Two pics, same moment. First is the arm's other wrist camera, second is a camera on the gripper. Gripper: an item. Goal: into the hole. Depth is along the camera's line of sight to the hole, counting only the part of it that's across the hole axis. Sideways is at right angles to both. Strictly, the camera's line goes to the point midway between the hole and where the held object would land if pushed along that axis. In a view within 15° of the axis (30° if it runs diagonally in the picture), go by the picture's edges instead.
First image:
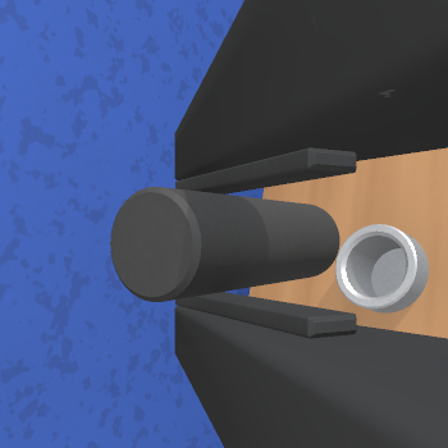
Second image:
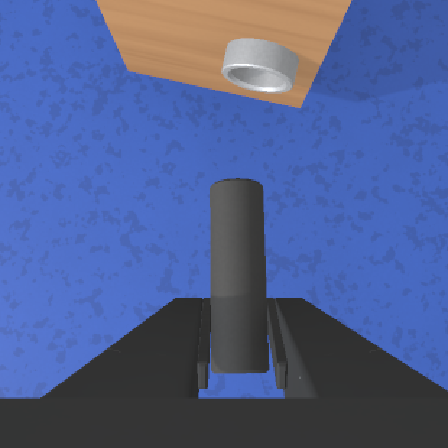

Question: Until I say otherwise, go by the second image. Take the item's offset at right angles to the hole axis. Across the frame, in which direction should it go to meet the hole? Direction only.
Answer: left

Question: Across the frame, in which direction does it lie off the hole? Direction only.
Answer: right

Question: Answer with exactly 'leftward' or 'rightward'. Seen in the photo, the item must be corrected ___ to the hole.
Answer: leftward

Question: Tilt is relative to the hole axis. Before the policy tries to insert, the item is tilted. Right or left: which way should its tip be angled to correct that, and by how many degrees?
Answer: Right, 13 degrees

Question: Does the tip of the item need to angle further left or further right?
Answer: Further right

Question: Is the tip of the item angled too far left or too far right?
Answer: Too far left

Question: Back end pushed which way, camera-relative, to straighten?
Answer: Away from the camera.

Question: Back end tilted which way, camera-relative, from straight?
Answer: Toward the camera.
